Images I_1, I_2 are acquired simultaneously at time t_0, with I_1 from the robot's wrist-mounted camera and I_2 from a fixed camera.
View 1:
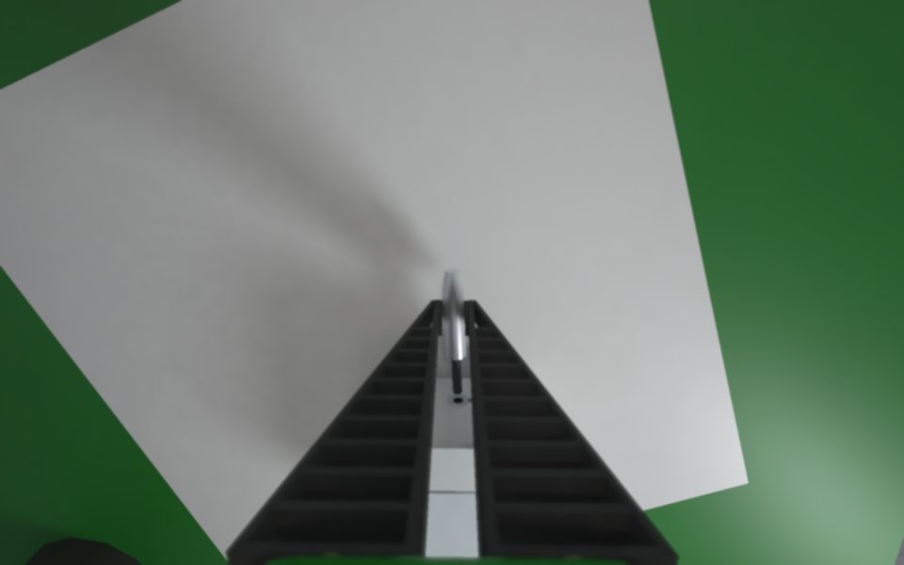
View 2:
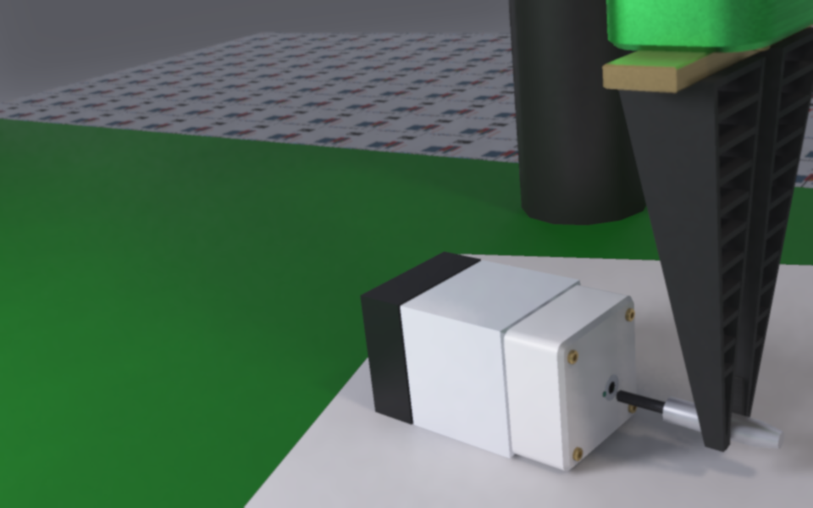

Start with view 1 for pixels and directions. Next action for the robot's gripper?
Tilt the grasped connector's back end 2.4° to the right, pivoting on its tip. Move the grasped connector 2 mm toward the viewer. Then guide it straight in.
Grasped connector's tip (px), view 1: x=457, y=392
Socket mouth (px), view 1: x=458, y=400
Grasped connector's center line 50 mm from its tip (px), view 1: x=452, y=281
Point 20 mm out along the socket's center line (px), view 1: x=458, y=358
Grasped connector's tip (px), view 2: x=617, y=395
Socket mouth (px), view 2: x=611, y=387
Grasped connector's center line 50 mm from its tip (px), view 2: x=767, y=436
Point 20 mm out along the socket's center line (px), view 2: x=666, y=402
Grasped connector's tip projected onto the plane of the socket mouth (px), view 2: x=612, y=393
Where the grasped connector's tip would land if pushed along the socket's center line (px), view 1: x=457, y=397
